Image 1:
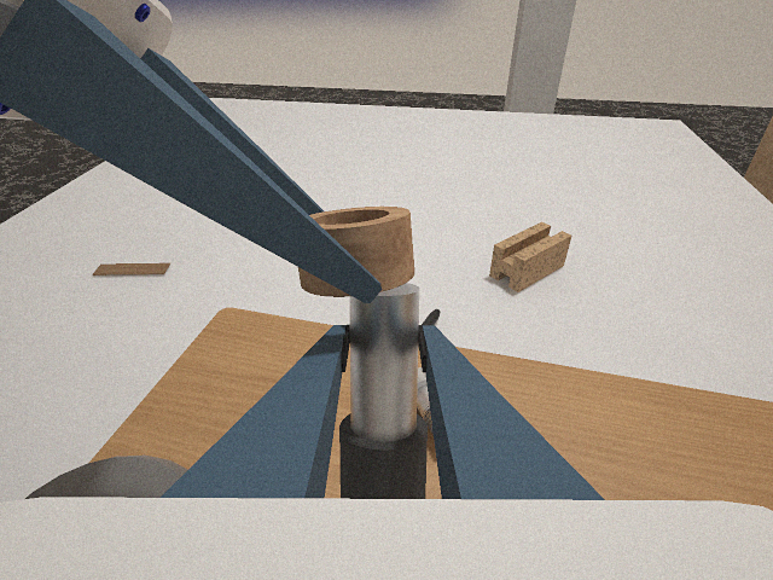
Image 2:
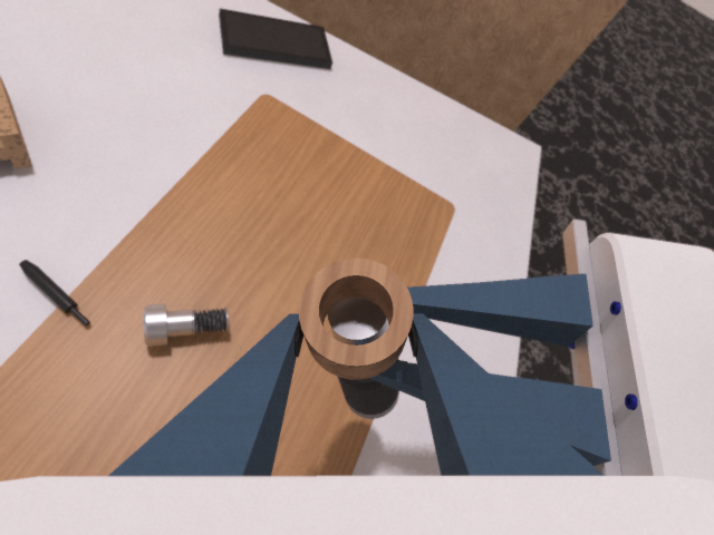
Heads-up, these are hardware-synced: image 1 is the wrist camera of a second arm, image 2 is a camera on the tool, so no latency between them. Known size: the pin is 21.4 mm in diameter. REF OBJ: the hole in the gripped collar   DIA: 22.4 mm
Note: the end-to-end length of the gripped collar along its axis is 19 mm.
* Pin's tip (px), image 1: [384, 287]
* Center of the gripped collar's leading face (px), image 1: [358, 278]
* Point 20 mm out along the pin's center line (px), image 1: [385, 221]
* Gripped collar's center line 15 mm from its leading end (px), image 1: [352, 229]
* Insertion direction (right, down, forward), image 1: [-0.01, 0.98, 0.21]
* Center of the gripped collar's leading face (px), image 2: [356, 328]
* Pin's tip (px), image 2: [357, 311]
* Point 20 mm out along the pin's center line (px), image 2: [352, 282]
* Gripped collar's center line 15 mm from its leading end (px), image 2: [356, 313]
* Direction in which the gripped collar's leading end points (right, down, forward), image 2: [0.00, 0.44, 0.90]
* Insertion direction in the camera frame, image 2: [0.08, 0.54, 0.84]
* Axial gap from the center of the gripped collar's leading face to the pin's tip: 3 mm
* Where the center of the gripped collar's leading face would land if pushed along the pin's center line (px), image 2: [356, 332]
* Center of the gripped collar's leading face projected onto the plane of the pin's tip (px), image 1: [358, 288]
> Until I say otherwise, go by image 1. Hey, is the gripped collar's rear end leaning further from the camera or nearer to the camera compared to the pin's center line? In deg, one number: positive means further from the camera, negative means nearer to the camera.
-6
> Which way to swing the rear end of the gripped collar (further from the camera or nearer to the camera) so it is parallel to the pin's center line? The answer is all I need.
Further
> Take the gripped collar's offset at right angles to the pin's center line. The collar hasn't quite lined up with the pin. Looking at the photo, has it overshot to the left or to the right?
It has overshot to the left.
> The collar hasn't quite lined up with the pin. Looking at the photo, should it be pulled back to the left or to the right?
It should be pulled back to the right.
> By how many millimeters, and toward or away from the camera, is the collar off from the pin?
1 mm toward the camera.
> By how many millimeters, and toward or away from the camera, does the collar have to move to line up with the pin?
1 mm away from the camera.
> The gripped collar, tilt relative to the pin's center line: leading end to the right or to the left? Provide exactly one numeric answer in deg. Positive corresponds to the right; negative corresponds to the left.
6
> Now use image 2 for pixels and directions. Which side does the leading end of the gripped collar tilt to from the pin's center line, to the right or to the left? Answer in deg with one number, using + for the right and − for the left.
-4
